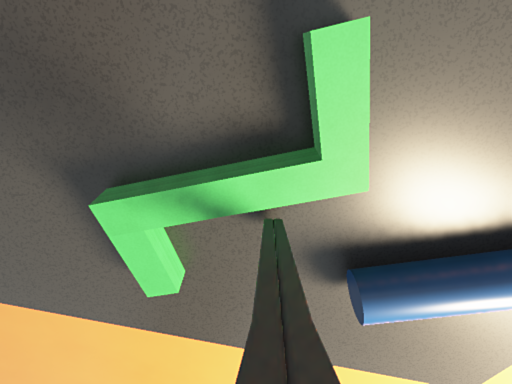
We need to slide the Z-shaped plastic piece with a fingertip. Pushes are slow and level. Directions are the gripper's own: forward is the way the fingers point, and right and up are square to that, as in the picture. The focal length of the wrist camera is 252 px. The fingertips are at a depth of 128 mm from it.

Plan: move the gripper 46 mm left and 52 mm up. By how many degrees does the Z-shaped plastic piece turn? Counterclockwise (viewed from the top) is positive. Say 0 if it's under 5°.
27

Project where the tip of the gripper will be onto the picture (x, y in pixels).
(167, 120)

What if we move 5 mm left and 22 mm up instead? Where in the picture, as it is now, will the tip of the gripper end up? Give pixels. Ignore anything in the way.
(264, 186)

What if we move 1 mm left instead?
(270, 225)

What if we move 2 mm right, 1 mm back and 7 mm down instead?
(276, 238)
